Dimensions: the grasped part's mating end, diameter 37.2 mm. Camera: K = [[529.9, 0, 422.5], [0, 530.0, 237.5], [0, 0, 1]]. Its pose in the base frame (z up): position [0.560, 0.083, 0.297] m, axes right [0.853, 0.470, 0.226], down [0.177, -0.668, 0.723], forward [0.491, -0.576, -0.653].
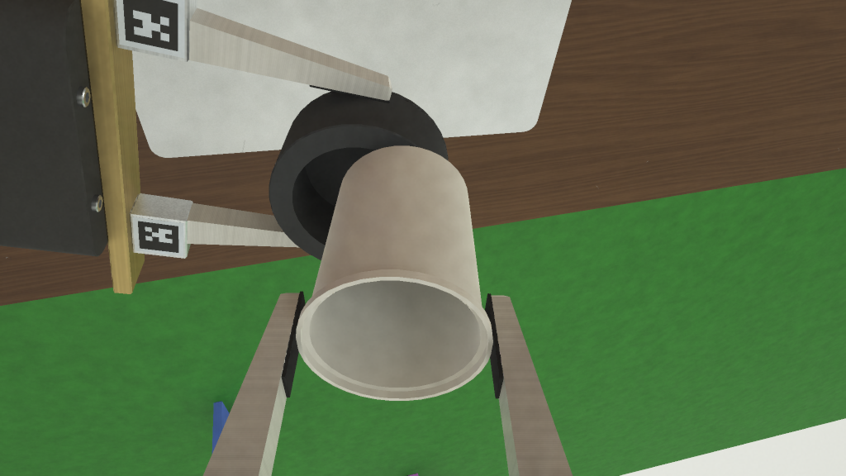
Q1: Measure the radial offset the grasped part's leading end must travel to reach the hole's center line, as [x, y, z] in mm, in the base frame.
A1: [-9.6, -9.7, -2.7]

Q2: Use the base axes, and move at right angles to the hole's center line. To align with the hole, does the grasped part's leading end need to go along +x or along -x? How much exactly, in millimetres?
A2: 9.6 mm -x

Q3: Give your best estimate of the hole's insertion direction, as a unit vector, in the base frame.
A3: [0.27, 0.00, -0.96]

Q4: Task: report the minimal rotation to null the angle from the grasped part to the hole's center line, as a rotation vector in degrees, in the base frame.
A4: [0, 0, 0]

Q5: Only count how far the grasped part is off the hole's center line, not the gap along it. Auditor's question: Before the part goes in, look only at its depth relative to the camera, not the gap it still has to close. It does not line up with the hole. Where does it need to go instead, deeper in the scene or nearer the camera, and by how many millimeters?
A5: Deeper in the scene, 5.8 mm

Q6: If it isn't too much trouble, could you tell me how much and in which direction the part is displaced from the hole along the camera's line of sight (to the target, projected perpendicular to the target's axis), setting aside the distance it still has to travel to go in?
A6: 5.8 mm toward the camera

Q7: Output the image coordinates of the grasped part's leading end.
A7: (404, 201)

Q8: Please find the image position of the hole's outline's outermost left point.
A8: (292, 197)

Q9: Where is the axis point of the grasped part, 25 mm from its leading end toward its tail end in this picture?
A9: (400, 260)

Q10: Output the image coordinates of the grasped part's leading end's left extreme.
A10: (339, 193)

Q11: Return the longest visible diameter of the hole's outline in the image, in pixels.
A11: 135

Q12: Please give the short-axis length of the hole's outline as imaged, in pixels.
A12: 106

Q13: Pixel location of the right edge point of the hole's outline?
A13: (426, 214)

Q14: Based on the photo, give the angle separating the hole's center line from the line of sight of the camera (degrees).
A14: 38

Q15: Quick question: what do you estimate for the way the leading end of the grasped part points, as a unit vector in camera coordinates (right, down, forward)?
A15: [0.01, -0.65, 0.76]

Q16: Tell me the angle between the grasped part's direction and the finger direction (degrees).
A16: 2

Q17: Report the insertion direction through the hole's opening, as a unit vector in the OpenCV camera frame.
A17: [0.01, -0.65, 0.76]

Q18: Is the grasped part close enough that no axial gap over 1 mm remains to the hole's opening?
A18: No

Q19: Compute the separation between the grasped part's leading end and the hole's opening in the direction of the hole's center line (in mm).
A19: 2.9

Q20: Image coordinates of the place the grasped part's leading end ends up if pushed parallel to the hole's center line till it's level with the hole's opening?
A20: (404, 195)
